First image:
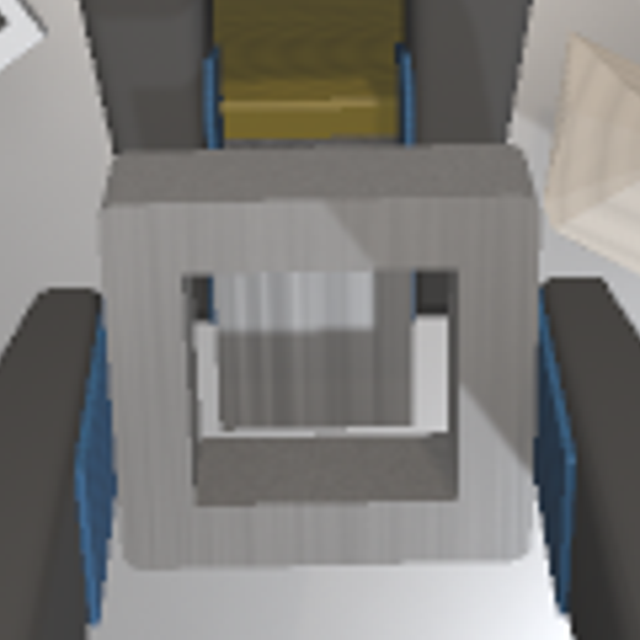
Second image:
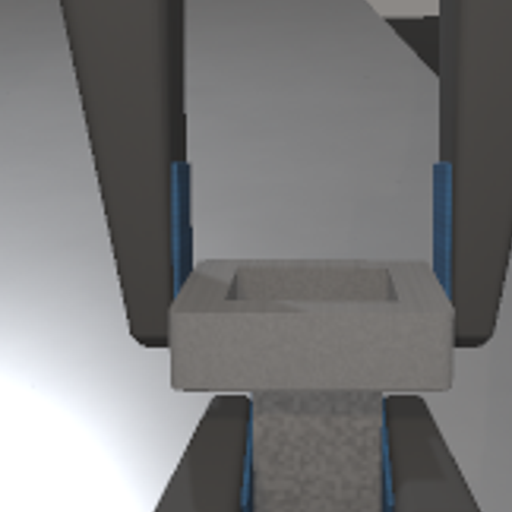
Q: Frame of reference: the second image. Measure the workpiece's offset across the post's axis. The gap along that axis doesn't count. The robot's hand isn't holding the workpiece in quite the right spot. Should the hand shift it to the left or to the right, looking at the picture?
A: It should shift it to the right.

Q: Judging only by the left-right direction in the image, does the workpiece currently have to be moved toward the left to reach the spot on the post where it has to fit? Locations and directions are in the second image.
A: No

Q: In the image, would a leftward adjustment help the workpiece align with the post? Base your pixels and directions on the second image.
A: No

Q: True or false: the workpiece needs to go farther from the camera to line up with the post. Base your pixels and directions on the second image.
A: True

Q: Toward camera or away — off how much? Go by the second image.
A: 1.8 mm toward the camera.

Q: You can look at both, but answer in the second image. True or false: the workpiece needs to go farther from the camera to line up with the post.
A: True
